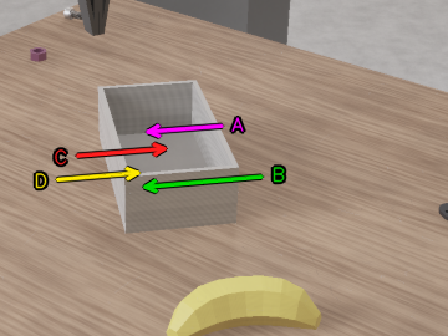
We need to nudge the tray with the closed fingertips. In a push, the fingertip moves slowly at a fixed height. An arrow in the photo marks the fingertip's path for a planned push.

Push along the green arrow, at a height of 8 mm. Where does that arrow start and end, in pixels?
From (260, 176) to (145, 187)

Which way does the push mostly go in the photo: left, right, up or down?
left

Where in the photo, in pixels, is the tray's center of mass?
(163, 158)

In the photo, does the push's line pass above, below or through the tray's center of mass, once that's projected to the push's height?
Below it

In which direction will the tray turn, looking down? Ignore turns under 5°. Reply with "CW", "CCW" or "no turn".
CW
